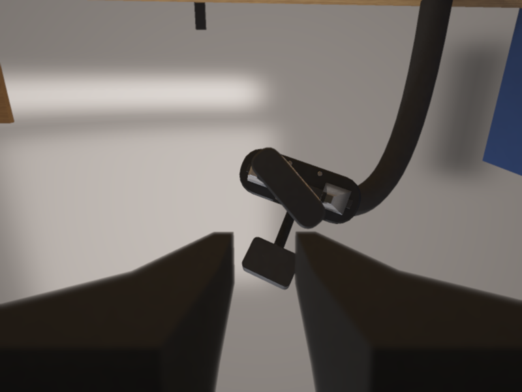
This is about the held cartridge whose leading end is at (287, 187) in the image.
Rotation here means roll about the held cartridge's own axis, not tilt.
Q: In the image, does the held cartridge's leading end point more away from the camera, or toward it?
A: Toward
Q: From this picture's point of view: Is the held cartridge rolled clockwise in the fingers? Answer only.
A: Yes
